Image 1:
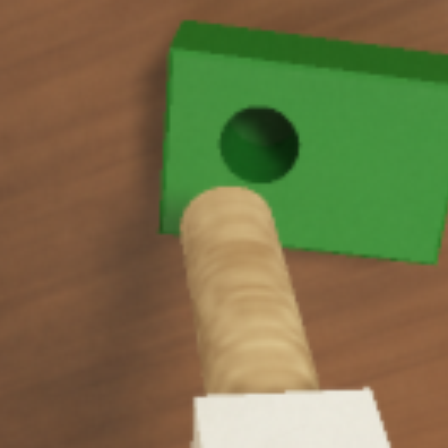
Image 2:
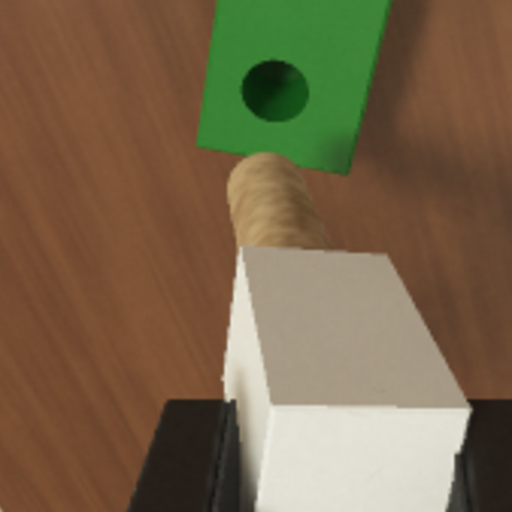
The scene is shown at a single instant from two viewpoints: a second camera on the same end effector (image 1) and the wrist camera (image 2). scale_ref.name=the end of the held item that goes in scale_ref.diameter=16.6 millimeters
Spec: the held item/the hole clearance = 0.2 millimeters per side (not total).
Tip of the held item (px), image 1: (226, 226)
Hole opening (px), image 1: (259, 145)
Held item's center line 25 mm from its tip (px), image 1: (245, 312)
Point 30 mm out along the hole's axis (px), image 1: (253, 198)
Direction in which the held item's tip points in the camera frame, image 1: [-0.17, -0.66, 0.73]
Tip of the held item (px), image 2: (265, 188)
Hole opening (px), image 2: (275, 91)
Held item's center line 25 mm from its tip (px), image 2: (280, 235)
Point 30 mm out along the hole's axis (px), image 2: (264, 148)
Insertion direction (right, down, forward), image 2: [0.00, -0.52, 0.86]
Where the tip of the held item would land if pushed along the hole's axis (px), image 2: (279, 108)
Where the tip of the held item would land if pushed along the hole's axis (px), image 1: (239, 151)
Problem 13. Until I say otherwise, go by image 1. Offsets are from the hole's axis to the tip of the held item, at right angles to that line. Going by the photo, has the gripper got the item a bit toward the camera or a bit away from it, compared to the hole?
A bit away from the camera, 2.0 mm.
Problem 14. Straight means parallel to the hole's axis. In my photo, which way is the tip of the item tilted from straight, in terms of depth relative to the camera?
Toward the camera
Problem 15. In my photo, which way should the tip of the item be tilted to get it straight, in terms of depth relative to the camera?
Away from the camera
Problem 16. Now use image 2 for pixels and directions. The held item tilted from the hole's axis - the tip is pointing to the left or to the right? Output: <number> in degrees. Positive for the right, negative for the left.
-9
